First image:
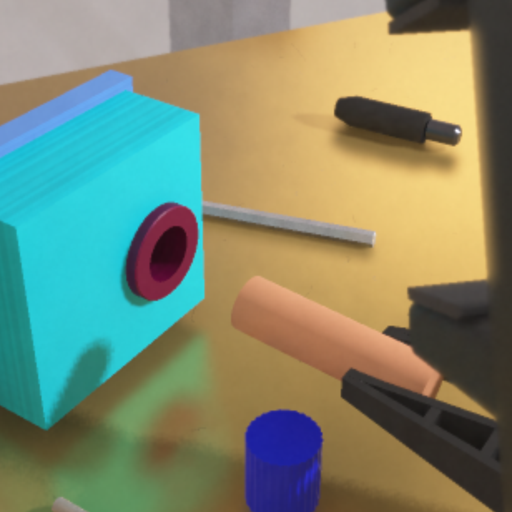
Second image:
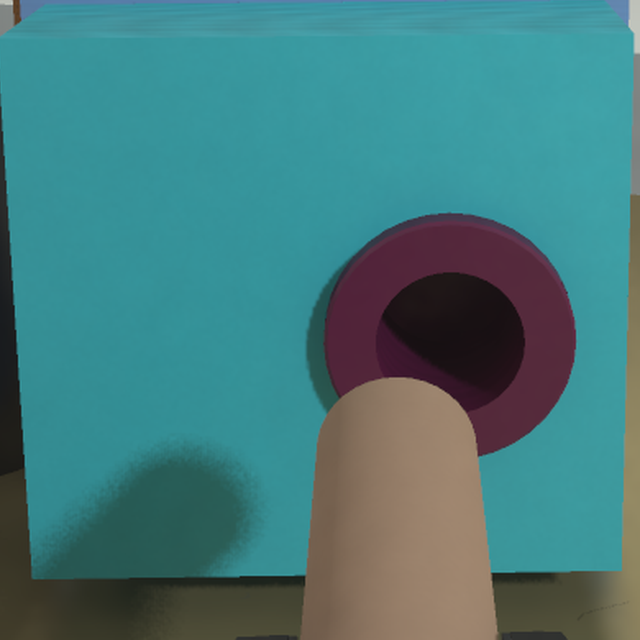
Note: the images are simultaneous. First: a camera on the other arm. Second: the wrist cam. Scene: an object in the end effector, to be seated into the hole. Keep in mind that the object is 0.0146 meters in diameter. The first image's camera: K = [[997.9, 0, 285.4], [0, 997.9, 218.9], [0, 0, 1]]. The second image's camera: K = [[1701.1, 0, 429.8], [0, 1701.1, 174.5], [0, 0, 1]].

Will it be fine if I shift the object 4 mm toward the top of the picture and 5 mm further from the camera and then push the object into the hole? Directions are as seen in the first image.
No. Tilt the object's tail end 3° toward the top of the picture and 3° nearer to the camera, pivoting on its tip. Then make that move, and push it straight in.
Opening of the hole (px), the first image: (168, 254)
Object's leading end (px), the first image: (247, 302)
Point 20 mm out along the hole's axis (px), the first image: (228, 278)
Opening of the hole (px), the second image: (450, 343)
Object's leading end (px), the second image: (396, 450)
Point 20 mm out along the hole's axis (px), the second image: (457, 412)
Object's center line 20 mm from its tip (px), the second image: (398, 564)
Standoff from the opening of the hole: 30 mm
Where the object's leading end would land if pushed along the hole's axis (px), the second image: (395, 340)
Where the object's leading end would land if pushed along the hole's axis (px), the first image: (155, 263)

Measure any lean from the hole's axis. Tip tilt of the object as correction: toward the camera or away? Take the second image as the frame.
As correction, the tip should be tilted 4° away from the camera.

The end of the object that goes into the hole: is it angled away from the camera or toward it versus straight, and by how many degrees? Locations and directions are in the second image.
Toward the camera, 4°

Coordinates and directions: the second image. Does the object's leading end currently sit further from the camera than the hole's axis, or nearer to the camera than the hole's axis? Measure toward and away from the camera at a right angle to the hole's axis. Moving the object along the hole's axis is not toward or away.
Nearer

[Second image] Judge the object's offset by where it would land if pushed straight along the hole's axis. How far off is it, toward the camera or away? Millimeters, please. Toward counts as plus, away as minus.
+1 mm
